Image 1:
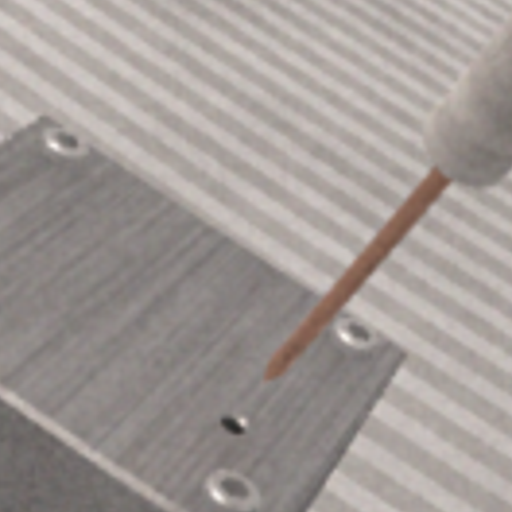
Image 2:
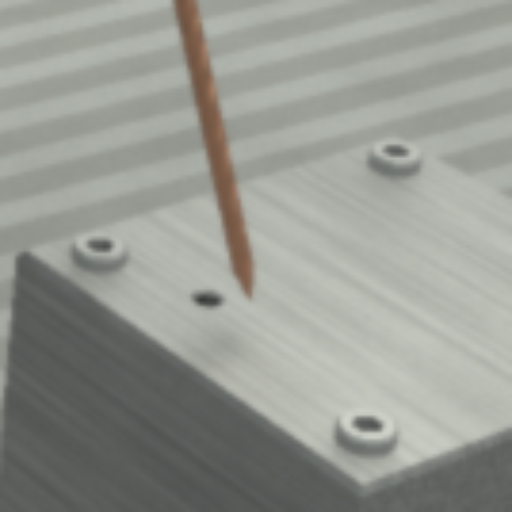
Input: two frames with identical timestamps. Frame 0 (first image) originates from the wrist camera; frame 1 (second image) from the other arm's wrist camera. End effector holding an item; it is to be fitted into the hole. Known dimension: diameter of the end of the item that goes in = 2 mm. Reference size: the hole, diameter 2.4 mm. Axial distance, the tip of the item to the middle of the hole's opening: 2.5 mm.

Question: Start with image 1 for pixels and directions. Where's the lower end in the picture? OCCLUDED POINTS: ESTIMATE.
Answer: (264, 381)
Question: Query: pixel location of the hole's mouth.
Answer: (234, 423)
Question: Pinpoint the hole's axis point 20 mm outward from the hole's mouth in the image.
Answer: (327, 266)
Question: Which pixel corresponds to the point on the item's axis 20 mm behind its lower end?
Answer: (357, 274)
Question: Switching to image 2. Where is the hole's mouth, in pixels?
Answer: (207, 298)
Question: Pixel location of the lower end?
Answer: (250, 300)
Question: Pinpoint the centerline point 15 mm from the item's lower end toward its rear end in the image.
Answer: (216, 146)
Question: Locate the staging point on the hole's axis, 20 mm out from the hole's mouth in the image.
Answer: (233, 104)
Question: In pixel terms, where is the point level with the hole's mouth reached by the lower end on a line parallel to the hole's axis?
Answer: (246, 323)
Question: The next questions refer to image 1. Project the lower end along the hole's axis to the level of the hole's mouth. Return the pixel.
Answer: (253, 399)
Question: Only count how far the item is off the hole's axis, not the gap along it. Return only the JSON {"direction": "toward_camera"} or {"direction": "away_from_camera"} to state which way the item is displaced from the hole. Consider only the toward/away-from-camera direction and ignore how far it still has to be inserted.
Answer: {"direction": "away_from_camera"}
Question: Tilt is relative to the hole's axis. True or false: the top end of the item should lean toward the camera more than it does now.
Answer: False
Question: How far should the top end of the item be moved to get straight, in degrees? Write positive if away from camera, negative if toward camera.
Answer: +19°
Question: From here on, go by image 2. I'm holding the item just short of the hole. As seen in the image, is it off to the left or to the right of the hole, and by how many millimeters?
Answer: To the right, 4 mm
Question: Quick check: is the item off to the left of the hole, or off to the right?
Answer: It's off to the right.
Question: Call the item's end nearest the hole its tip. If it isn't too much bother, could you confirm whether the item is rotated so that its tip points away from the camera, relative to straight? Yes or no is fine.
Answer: No
